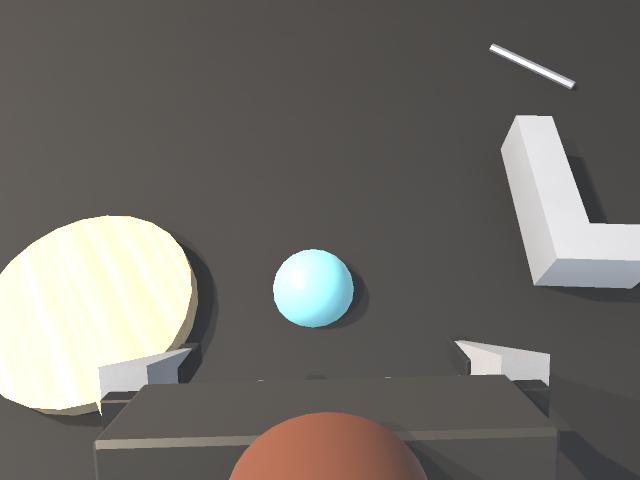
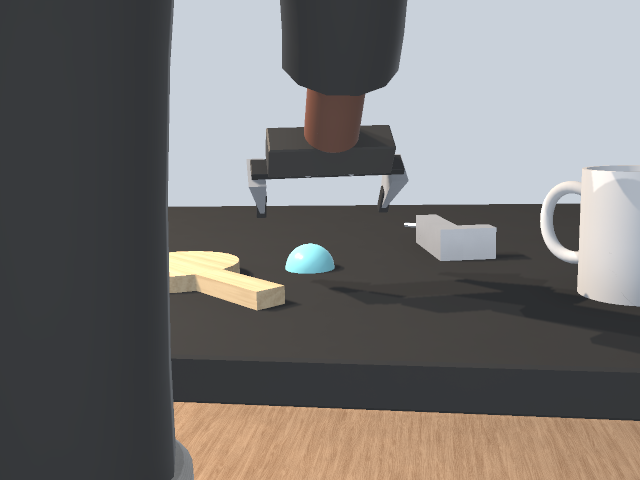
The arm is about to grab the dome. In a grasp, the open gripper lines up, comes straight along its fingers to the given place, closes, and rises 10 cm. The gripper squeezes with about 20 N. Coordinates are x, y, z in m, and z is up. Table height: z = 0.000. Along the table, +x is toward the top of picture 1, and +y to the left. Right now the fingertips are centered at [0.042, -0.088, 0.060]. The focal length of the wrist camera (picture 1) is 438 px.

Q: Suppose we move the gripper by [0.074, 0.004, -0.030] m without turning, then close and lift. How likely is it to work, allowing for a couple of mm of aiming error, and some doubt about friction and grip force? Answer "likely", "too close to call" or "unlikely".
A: unlikely

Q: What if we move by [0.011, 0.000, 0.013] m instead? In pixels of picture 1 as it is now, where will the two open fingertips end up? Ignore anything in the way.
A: [198, 313] and [448, 306]

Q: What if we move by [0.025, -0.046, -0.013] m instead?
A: [321, 308] and [534, 302]

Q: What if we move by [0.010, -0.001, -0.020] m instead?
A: [219, 345] and [434, 339]

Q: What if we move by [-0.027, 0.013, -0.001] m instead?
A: [156, 427] and [419, 420]

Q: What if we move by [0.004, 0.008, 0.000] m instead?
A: [184, 344] and [424, 337]

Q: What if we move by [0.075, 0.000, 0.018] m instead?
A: [216, 175] and [428, 169]

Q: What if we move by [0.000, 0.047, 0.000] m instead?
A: [83, 354] and [325, 347]

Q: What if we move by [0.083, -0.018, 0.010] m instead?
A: [259, 173] and [460, 167]
